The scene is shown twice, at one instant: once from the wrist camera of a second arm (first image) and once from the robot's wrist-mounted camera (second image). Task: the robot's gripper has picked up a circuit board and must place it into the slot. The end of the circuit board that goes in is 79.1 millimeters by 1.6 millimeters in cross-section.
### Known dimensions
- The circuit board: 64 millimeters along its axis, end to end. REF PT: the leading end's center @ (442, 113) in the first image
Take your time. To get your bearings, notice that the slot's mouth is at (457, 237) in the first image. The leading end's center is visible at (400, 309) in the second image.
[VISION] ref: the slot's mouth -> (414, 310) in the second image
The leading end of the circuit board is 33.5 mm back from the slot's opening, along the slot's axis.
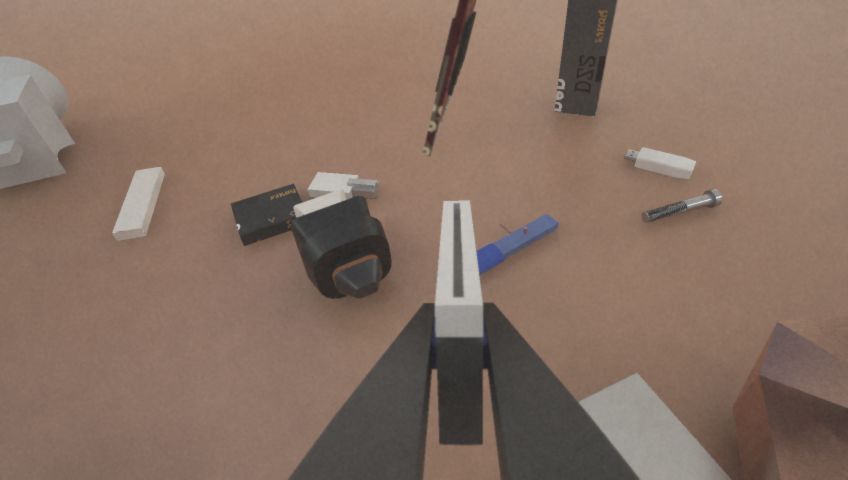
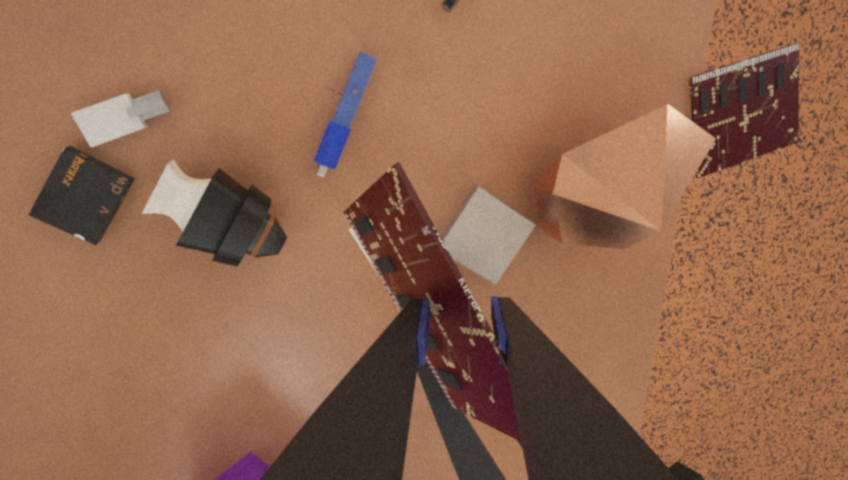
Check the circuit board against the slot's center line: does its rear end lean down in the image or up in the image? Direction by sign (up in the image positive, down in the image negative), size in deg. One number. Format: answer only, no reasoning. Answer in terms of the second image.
1
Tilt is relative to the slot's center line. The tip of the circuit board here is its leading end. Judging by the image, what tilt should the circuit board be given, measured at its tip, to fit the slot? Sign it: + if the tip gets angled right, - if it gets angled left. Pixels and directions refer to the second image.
18°
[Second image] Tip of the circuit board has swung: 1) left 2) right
1
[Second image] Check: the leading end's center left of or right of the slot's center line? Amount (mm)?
Left, 5 mm
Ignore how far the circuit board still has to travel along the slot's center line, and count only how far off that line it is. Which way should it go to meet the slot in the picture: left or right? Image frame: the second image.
Right
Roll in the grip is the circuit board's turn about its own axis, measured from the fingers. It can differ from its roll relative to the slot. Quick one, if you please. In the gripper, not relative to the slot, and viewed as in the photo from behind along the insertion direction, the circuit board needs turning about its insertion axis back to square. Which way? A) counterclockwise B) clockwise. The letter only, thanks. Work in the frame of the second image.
B
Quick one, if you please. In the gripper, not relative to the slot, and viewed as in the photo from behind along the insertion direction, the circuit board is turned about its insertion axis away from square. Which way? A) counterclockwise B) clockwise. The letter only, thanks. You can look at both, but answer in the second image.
A
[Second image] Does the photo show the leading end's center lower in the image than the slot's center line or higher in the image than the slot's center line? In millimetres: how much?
Higher, 1 mm
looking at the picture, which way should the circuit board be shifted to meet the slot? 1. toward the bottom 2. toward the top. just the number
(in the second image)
1
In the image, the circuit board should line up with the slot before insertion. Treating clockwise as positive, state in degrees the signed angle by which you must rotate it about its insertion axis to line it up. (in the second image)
-3°
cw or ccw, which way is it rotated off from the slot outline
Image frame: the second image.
cw
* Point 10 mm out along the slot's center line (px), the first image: (456, 202)
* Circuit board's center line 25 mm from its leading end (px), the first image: (467, 12)
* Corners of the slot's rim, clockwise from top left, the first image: (453, 204), (460, 203), (464, 295), (452, 295)
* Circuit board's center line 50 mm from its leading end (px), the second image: (455, 312)
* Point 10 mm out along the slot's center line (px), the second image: (414, 311)
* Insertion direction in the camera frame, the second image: [-0.02, 0.10, 0.99]
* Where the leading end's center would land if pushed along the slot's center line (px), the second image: (402, 306)
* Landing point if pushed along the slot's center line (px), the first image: (445, 233)
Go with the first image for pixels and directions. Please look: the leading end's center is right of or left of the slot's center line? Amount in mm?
Left, 3 mm
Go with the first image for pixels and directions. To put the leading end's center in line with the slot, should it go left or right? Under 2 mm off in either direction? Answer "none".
Right
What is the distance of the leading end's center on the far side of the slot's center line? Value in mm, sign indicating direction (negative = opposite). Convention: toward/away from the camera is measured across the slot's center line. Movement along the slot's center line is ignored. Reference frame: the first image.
4
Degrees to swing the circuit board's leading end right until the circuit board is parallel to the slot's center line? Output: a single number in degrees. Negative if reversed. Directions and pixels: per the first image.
15
